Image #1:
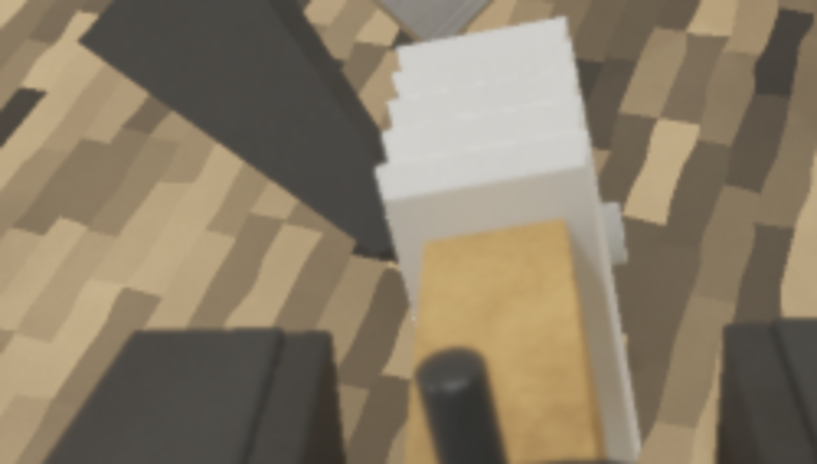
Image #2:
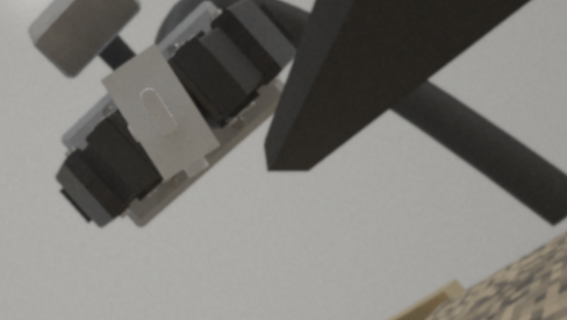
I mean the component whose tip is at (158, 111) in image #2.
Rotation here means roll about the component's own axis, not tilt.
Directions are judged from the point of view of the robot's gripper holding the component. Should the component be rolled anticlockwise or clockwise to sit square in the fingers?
Clockwise
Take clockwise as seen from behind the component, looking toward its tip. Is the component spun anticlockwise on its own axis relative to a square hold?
Yes
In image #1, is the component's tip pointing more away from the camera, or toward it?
Away
